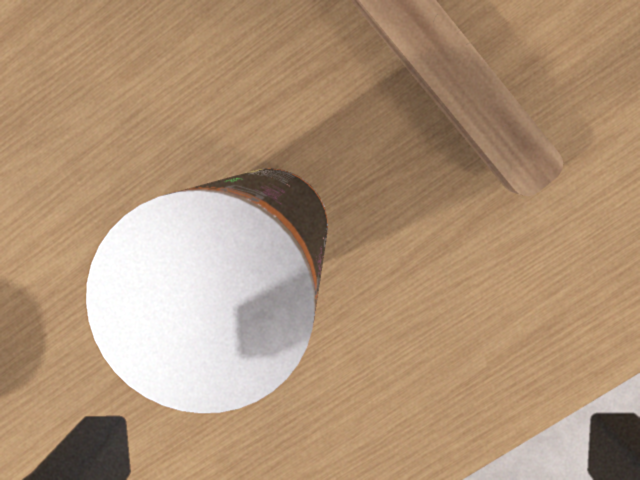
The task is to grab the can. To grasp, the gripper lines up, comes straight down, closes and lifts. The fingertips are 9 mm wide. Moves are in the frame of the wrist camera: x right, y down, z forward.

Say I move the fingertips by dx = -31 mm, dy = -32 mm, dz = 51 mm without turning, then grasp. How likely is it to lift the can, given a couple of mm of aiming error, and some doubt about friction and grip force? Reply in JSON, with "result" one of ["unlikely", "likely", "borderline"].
{"result": "likely"}
